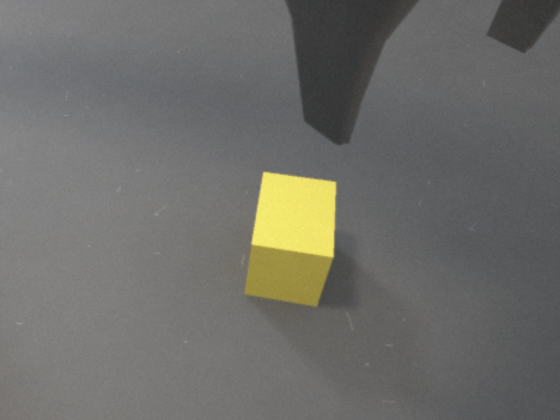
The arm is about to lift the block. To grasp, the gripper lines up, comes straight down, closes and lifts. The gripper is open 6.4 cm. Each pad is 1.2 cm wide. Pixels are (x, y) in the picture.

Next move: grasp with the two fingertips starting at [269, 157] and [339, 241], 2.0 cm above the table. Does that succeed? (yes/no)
no
